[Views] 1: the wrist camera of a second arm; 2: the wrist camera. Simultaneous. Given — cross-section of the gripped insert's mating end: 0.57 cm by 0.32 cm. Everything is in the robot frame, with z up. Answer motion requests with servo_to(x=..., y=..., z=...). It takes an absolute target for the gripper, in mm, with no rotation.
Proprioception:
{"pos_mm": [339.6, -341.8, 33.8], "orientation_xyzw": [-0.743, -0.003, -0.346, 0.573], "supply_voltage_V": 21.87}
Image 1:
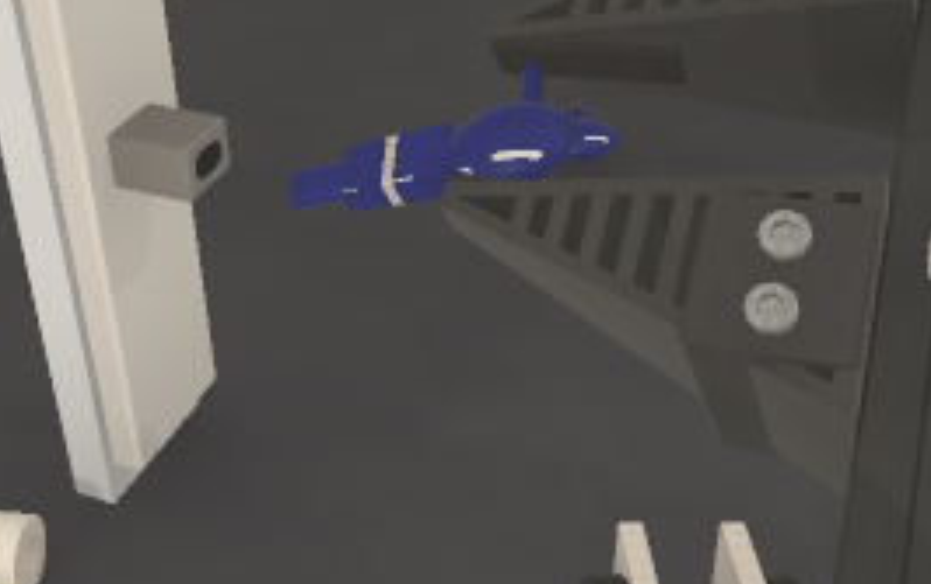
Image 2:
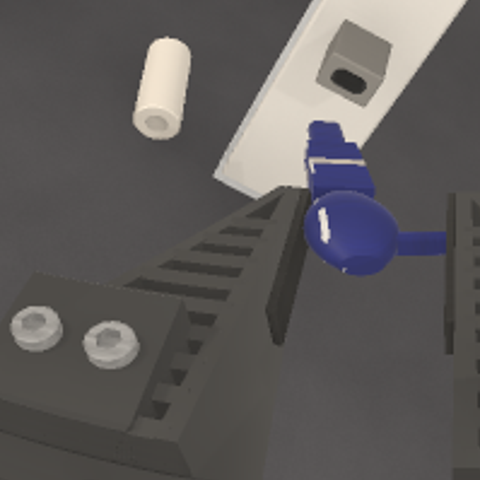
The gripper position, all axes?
[339.6, -341.8, 33.8]

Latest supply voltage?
21.87 V
